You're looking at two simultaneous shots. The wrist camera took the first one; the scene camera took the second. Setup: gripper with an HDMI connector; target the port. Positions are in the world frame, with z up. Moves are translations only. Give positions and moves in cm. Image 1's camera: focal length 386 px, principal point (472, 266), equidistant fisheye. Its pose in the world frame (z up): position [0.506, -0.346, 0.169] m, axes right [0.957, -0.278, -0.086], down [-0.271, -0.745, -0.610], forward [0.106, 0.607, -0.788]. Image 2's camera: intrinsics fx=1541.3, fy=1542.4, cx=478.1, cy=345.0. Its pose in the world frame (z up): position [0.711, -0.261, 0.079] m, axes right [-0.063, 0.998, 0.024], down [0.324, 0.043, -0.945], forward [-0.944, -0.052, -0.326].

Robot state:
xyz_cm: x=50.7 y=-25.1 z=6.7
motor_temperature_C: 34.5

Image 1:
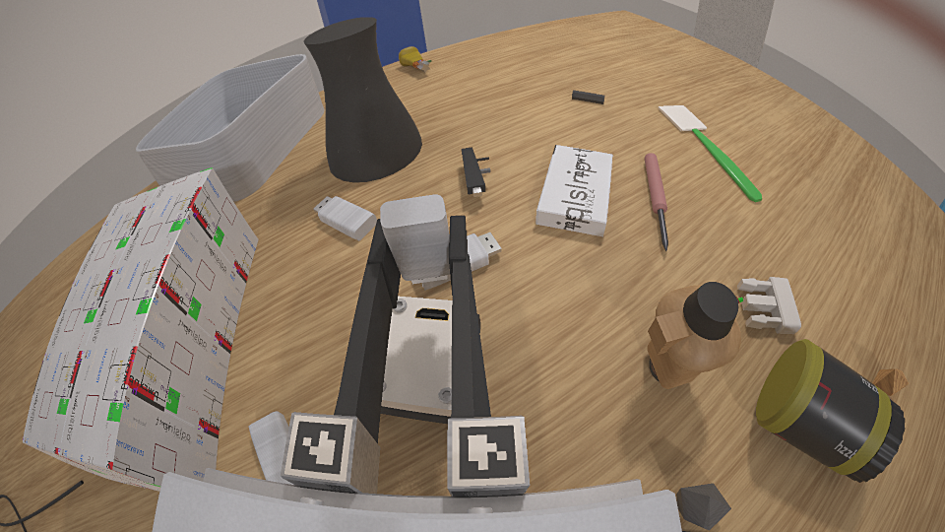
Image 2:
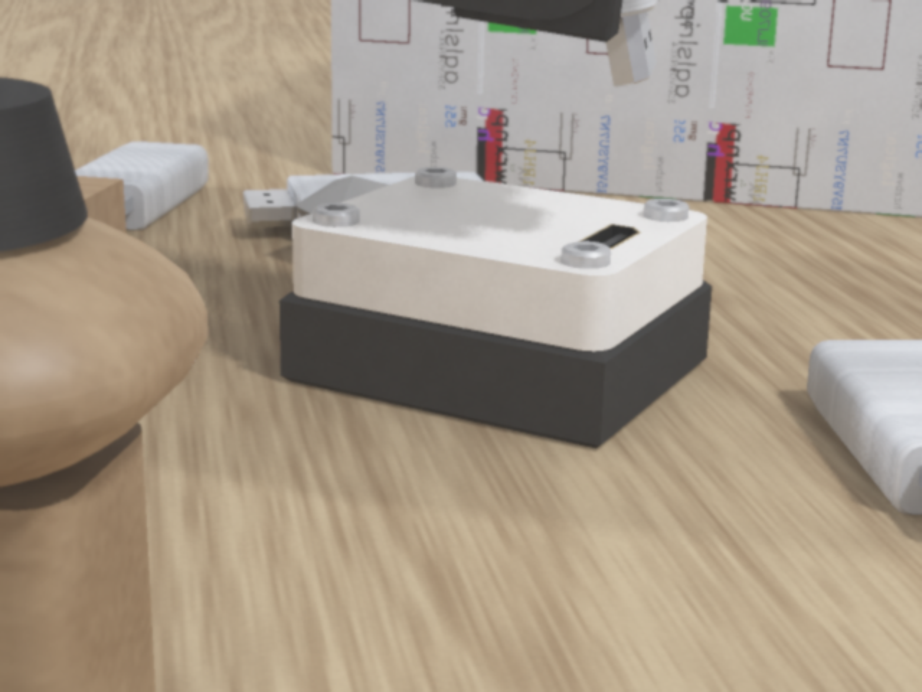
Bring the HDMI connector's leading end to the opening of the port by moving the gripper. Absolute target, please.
x=50.4 y=-25.3 z=4.4
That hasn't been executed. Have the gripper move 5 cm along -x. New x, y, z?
x=45.7 y=-25.1 z=6.7
